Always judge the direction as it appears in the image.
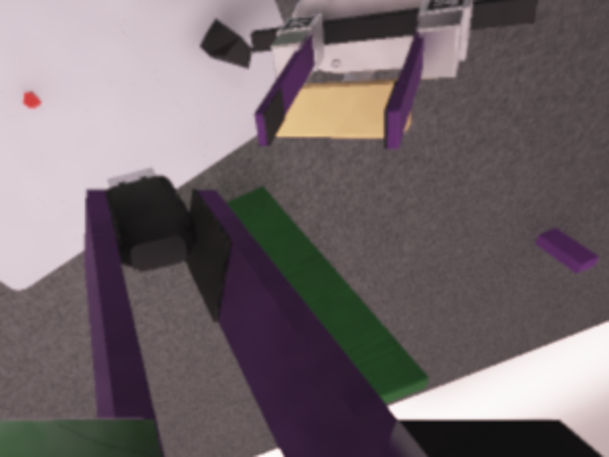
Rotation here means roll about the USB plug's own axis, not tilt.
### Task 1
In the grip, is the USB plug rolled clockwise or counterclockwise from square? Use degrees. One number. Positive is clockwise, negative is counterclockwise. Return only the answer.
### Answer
-16
